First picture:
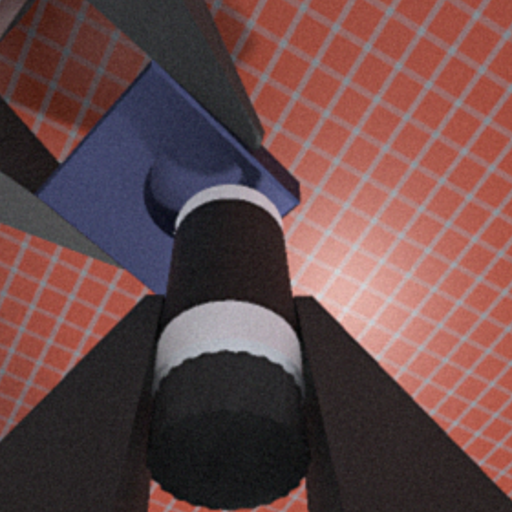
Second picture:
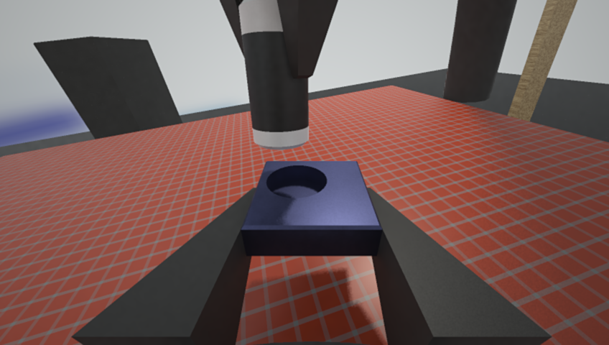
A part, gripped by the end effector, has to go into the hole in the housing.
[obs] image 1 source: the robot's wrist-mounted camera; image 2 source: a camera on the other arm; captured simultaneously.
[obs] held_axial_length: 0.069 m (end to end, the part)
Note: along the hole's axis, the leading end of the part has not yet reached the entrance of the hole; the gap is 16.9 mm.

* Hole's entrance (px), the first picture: [196, 198]
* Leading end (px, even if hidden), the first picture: [229, 228]
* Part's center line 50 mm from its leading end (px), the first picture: [228, 374]
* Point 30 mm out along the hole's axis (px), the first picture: [178, 251]
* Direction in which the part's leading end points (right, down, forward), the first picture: [0.01, -0.57, 0.82]
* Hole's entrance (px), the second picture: [296, 179]
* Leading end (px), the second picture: [281, 142]
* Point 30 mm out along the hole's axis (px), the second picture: [294, 121]
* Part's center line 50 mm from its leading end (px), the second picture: [274, 23]
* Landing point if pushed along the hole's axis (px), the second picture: [284, 171]
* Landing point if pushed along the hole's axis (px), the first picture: [235, 200]
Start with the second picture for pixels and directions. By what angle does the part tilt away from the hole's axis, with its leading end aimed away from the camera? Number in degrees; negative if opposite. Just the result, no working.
-6.8
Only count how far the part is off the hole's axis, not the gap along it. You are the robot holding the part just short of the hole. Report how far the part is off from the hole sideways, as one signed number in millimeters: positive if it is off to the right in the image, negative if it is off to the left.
-6.4 mm
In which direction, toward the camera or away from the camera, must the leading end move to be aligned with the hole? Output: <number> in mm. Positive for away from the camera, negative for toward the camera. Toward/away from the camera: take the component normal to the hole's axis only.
-8.7
